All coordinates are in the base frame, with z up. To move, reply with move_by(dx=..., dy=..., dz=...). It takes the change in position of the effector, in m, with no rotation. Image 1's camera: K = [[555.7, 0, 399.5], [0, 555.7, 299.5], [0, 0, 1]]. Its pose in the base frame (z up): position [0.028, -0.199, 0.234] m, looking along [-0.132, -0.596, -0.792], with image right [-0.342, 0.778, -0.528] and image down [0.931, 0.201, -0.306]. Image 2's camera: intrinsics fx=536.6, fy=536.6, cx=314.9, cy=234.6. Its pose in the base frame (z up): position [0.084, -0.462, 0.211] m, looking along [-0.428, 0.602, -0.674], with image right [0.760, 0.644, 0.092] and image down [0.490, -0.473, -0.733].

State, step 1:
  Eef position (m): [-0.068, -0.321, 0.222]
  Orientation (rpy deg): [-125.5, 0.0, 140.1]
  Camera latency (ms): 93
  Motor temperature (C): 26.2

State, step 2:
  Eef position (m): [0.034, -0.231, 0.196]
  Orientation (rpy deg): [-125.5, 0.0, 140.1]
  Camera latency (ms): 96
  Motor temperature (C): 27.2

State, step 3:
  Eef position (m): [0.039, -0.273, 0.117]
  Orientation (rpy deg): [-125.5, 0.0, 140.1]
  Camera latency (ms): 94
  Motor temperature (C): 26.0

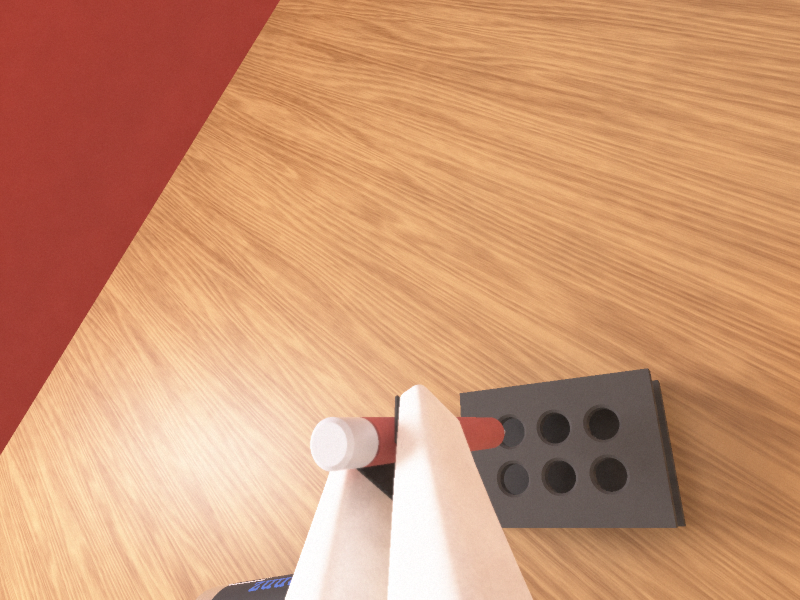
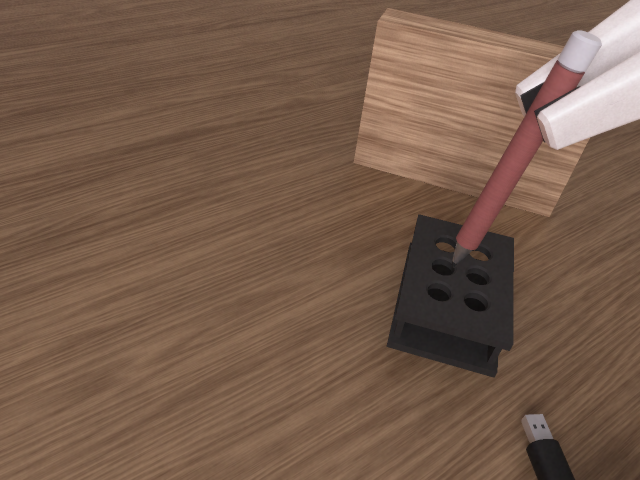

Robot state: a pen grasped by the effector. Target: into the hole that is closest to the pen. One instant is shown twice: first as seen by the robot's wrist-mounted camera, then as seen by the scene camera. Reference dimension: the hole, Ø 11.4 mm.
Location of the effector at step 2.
[0.034, -0.231, 0.196]
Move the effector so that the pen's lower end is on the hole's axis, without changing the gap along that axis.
move_by(dx=0.000, dy=-0.004, dz=0.000)
